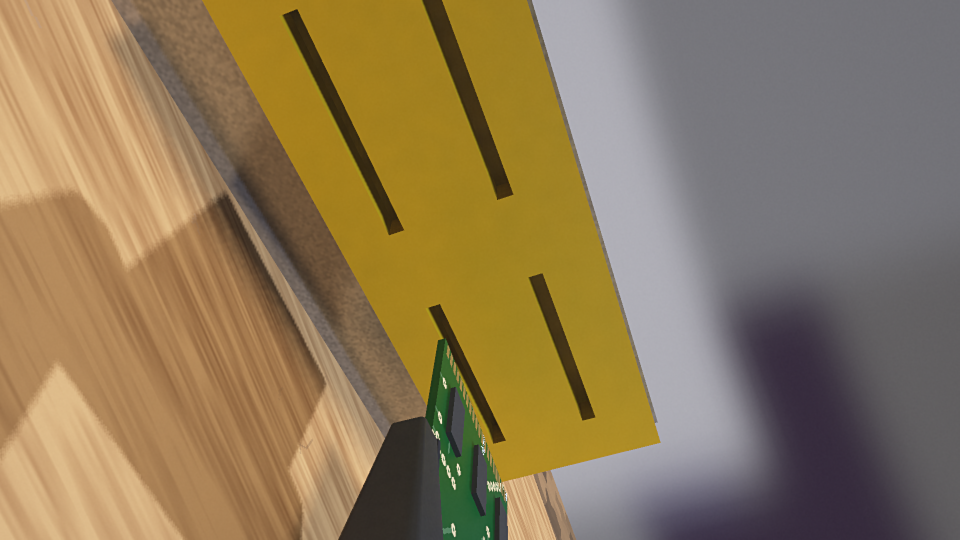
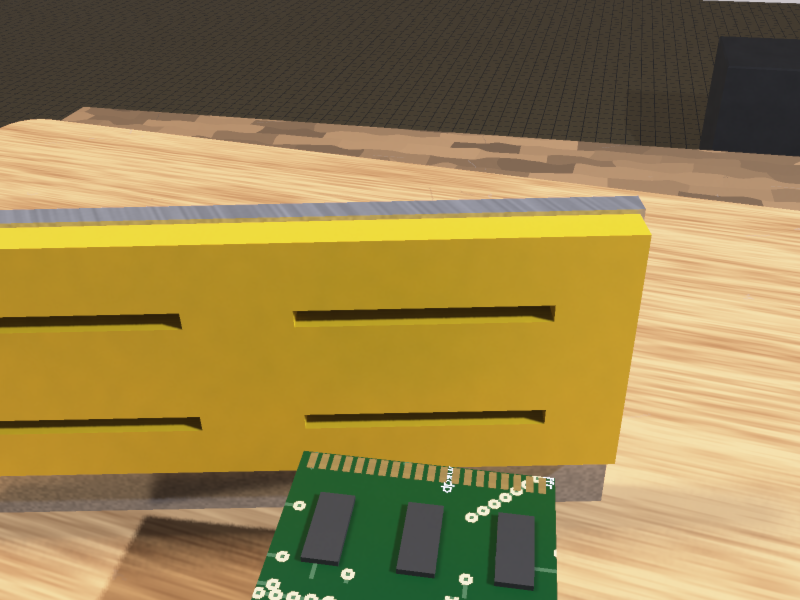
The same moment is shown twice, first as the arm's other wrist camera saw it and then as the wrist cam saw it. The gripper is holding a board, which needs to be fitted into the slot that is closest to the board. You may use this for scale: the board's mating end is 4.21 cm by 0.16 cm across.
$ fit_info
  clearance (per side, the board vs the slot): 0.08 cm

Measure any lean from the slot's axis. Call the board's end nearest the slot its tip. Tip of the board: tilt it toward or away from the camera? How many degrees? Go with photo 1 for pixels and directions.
Toward, 8°
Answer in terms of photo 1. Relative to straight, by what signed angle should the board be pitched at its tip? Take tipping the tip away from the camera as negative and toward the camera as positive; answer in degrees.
+8°
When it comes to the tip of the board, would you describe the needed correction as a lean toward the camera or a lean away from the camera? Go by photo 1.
Toward
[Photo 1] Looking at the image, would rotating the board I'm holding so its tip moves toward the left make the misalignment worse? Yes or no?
No
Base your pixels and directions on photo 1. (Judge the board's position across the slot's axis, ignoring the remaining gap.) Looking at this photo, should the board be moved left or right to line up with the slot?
It should be moved left.
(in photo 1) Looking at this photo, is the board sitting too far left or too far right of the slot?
It's sitting too far right.
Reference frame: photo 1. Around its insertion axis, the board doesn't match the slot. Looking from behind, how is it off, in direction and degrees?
Clockwise by 2°
